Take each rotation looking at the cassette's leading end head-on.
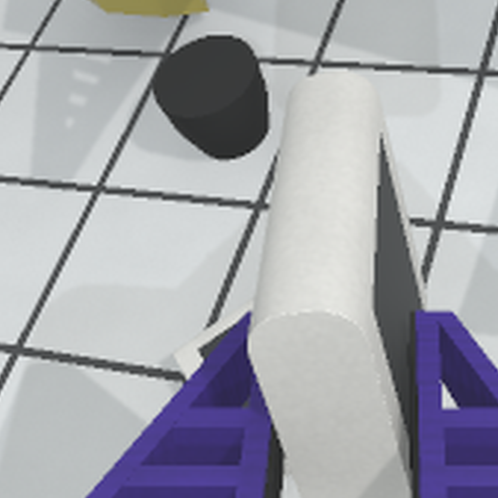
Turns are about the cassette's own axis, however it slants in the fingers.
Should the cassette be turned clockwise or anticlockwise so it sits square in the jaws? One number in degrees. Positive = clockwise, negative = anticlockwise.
-10.8
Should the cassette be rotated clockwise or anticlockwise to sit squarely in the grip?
Anticlockwise
